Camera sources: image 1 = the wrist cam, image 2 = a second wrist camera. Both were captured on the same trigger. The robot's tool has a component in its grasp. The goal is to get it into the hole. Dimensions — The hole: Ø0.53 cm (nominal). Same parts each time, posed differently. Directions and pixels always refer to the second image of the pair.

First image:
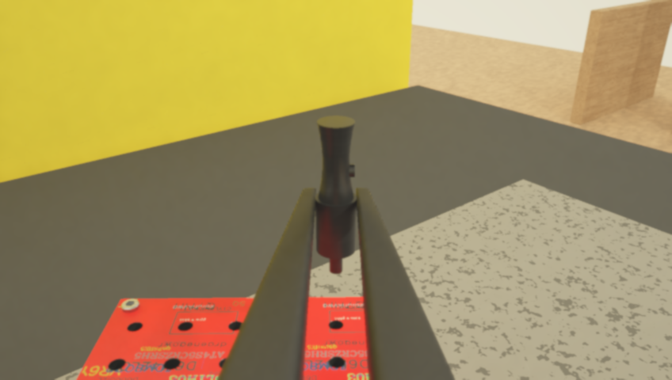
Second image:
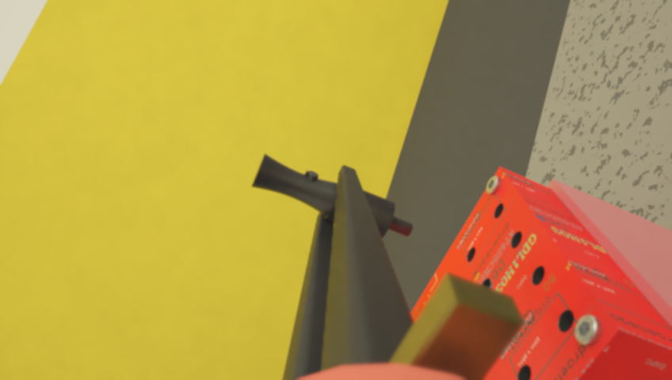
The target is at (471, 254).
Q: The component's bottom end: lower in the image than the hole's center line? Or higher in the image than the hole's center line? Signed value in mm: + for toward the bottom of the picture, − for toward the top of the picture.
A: 0
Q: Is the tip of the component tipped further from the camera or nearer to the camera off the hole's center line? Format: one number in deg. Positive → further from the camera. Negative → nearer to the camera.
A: 0
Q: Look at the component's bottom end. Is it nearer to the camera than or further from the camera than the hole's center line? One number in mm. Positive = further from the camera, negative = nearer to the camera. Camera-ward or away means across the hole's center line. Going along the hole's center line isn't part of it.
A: 0
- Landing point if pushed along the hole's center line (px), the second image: (471, 254)
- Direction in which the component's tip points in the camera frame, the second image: [0.91, 0.37, 0.17]

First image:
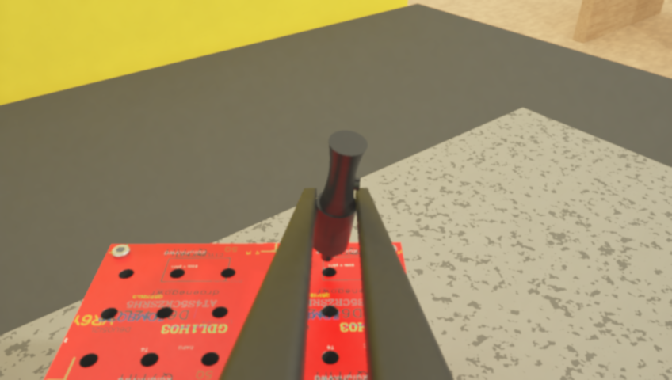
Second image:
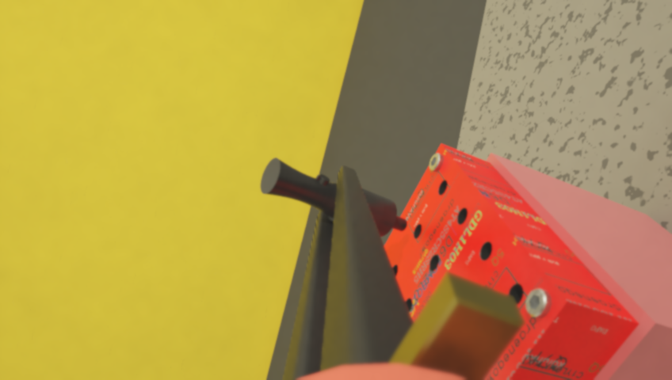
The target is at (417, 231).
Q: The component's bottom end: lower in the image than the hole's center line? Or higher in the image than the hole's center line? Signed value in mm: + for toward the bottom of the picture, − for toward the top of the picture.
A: 0
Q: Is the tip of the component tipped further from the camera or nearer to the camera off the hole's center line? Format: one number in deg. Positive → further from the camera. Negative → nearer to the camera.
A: +13
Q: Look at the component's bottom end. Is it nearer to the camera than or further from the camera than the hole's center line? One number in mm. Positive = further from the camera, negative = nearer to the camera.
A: +3
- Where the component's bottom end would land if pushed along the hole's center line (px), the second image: (414, 228)
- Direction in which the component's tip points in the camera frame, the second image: [0.81, 0.31, 0.51]

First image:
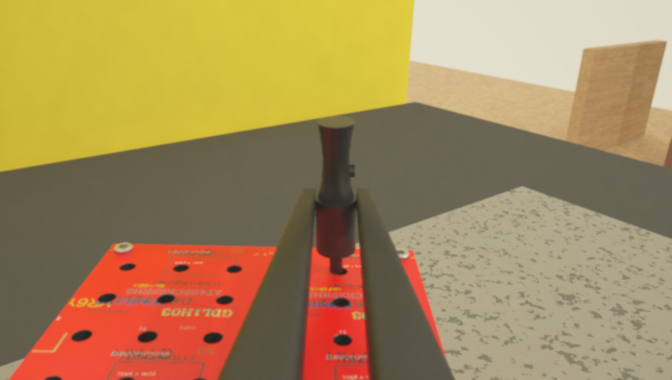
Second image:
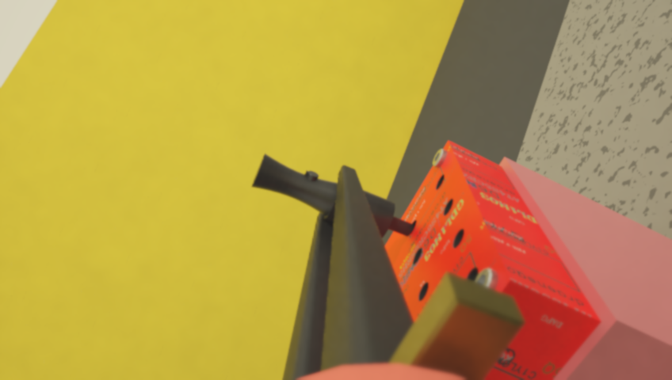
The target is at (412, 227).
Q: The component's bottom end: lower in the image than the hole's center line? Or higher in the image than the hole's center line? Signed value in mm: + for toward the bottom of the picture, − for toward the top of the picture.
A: +1
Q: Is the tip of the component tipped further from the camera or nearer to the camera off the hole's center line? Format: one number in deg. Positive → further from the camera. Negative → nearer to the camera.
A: +3
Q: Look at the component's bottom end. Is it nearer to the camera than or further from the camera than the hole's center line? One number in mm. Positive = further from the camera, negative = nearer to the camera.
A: 0
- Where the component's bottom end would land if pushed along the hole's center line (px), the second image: (410, 230)
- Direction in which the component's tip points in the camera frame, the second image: [0.91, 0.37, 0.17]

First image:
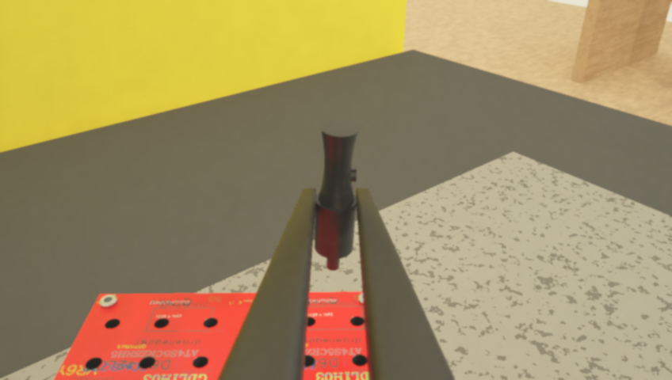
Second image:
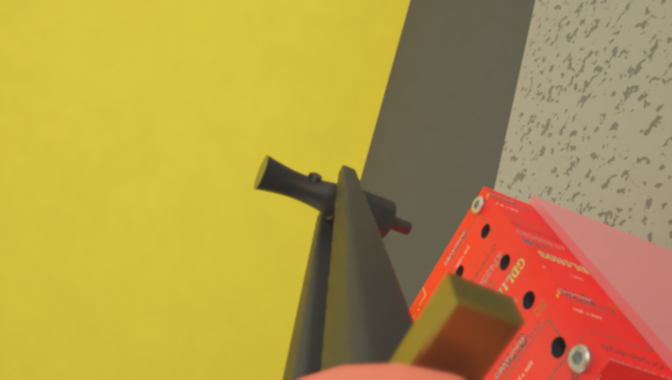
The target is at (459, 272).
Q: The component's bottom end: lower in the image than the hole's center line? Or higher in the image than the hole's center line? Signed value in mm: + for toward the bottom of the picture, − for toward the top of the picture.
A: -8
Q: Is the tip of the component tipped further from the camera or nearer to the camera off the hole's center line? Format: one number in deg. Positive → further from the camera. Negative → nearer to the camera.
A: +3
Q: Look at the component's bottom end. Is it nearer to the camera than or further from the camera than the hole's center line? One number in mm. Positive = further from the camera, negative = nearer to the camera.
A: -4
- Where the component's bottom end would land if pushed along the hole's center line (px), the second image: (471, 251)
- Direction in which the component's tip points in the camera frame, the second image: [0.89, 0.35, 0.30]
